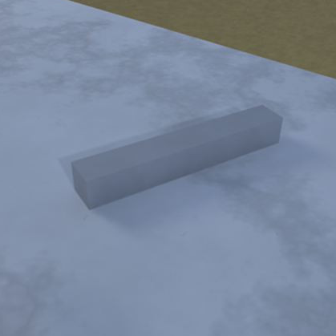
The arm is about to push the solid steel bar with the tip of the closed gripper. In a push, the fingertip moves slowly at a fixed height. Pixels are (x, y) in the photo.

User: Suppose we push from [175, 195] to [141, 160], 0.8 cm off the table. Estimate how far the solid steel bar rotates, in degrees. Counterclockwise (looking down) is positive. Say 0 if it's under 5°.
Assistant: -17
